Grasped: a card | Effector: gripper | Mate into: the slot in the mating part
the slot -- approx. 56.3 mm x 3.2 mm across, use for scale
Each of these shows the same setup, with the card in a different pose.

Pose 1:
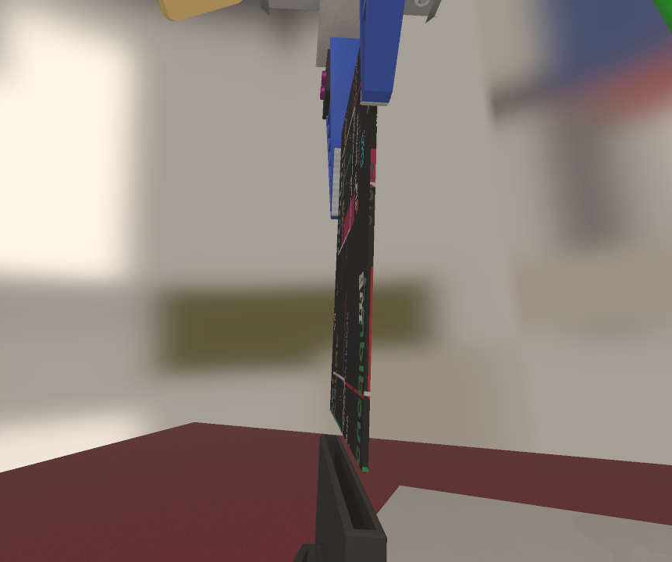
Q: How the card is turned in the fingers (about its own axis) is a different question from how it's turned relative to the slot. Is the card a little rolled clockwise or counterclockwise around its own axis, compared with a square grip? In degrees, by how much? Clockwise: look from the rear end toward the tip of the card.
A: 0 deg
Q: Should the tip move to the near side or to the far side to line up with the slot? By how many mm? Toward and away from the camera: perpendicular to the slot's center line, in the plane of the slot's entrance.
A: 0.0 mm
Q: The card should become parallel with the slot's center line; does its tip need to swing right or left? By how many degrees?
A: 0 deg

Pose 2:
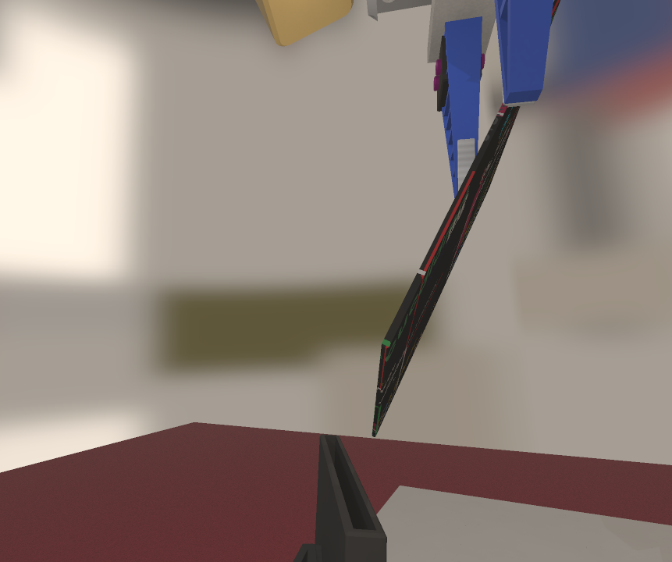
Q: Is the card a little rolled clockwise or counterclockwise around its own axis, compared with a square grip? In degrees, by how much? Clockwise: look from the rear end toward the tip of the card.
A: clockwise, 5 deg
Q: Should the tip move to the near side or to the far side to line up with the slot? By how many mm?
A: far side, 16.8 mm
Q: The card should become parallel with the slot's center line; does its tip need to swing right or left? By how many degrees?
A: right, 24 deg

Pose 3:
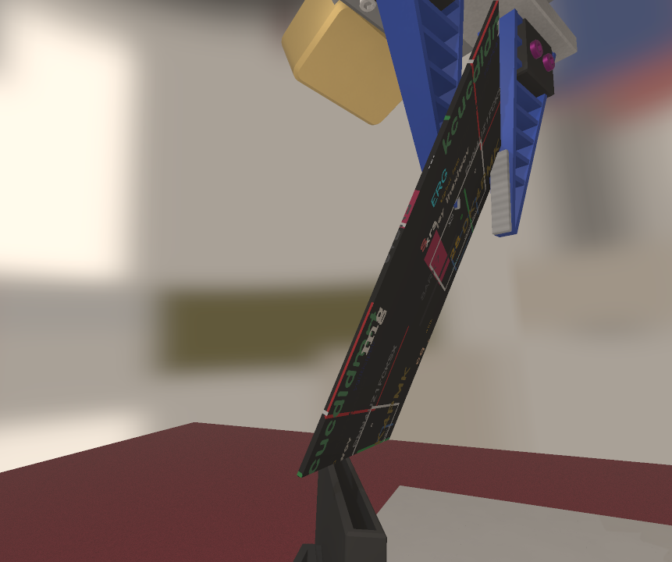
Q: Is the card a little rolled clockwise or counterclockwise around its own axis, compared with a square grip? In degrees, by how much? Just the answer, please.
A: counterclockwise, 24 deg
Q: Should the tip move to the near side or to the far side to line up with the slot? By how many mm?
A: near side, 3.8 mm
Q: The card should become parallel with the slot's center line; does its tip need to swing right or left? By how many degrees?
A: right, 20 deg

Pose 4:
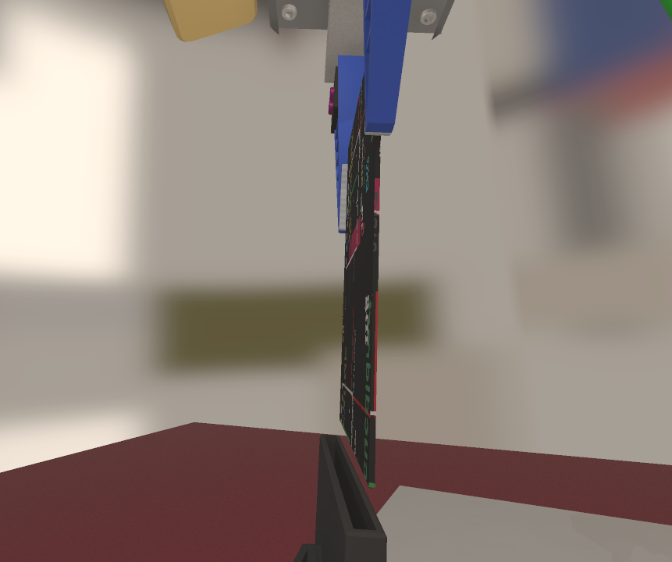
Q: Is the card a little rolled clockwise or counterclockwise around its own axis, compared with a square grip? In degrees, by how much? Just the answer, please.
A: 0 deg
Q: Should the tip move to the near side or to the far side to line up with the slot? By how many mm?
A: near side, 4.3 mm
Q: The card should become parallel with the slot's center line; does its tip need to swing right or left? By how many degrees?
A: 0 deg

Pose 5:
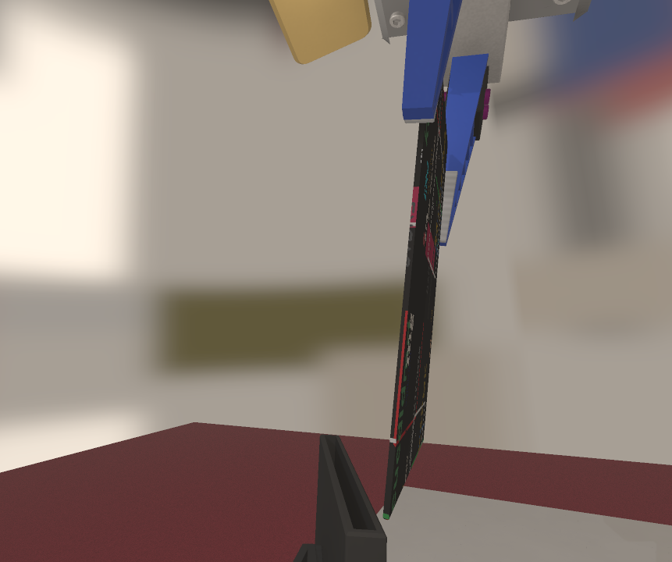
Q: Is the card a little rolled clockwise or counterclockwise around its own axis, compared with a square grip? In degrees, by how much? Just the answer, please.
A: 0 deg
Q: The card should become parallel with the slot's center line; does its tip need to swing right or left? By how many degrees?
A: right, 4 deg

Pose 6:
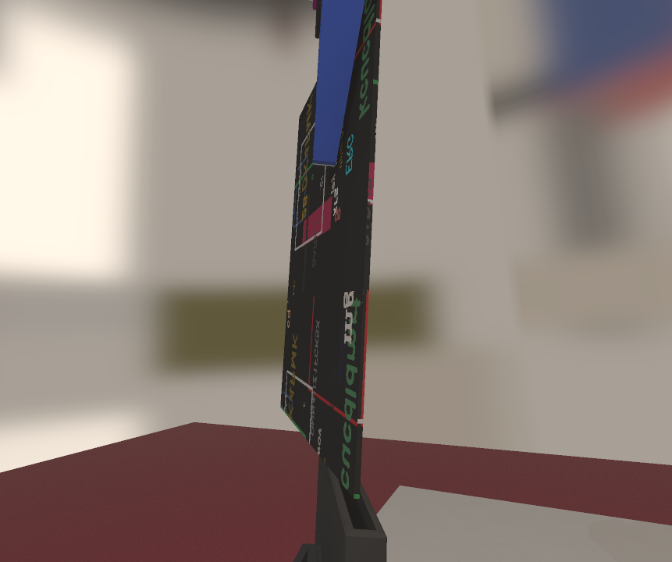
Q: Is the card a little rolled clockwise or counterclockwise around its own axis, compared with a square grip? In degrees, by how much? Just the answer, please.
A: counterclockwise, 14 deg
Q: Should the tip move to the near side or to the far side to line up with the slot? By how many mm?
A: far side, 0.7 mm
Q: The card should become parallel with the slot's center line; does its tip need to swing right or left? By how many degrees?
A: right, 1 deg

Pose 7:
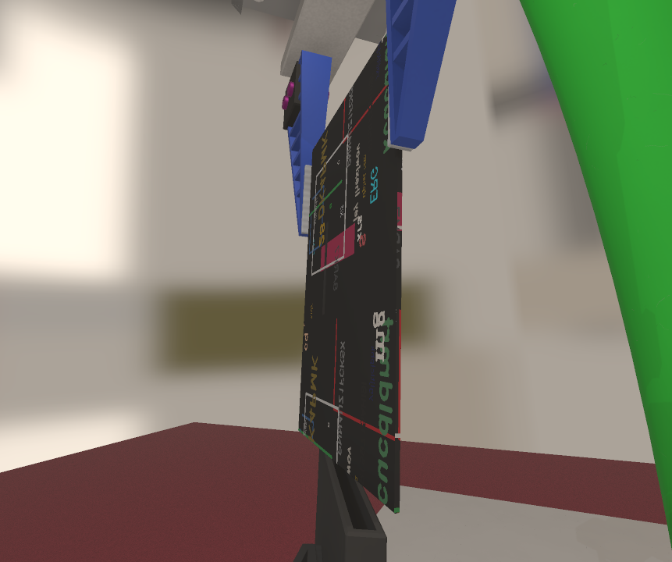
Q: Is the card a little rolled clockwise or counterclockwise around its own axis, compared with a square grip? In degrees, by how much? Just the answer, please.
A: 0 deg
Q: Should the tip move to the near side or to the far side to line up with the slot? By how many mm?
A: near side, 1.7 mm
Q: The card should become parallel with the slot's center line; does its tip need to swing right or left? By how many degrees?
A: 0 deg

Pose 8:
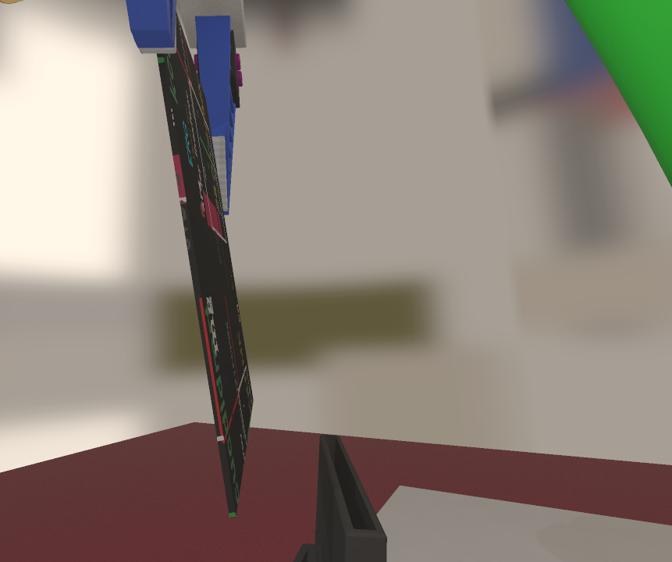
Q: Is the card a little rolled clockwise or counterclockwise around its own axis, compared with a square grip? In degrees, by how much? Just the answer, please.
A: clockwise, 1 deg
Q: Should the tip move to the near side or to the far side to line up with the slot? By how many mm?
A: far side, 2.4 mm
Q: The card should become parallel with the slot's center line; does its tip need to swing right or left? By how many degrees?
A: left, 12 deg
